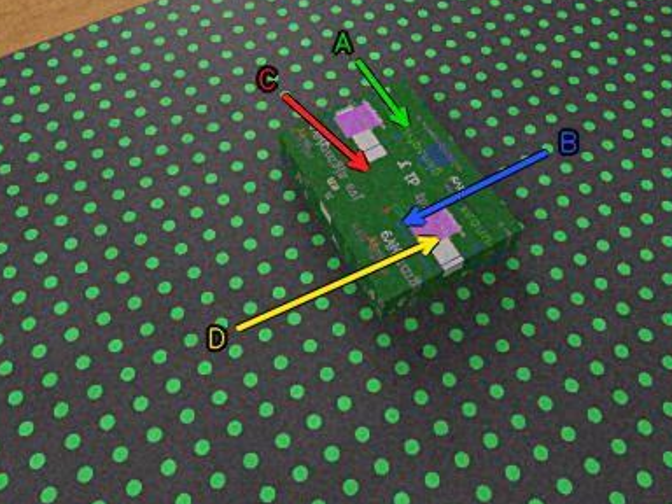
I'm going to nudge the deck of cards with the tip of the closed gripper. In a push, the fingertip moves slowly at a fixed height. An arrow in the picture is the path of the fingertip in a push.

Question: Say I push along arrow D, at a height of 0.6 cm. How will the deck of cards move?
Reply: It slides, and turns counterclockwise by about 35° (seen from above).
